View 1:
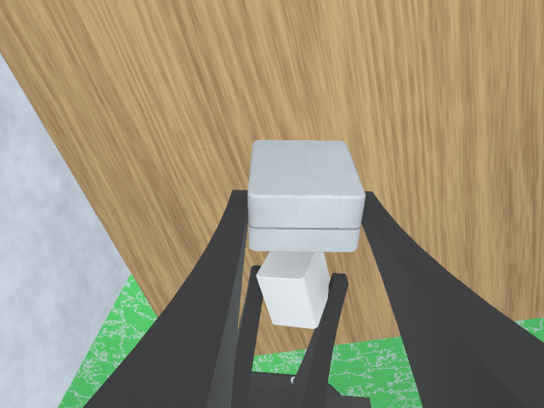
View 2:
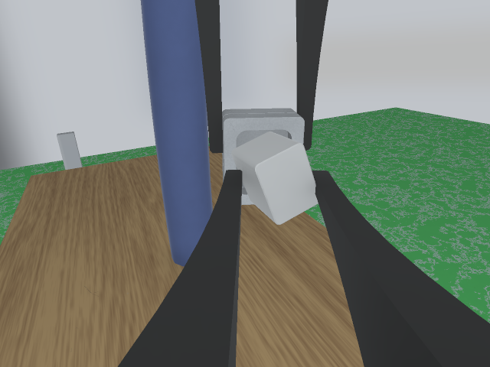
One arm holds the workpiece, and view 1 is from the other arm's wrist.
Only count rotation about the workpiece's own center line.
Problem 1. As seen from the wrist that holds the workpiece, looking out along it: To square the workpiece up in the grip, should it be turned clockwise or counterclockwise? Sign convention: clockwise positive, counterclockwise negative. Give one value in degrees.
22

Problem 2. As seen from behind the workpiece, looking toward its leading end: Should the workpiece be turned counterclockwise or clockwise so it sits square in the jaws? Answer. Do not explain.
Clockwise

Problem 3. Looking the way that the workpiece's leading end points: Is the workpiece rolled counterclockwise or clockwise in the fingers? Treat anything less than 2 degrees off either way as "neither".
Counterclockwise

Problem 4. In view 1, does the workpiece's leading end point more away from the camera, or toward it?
Toward
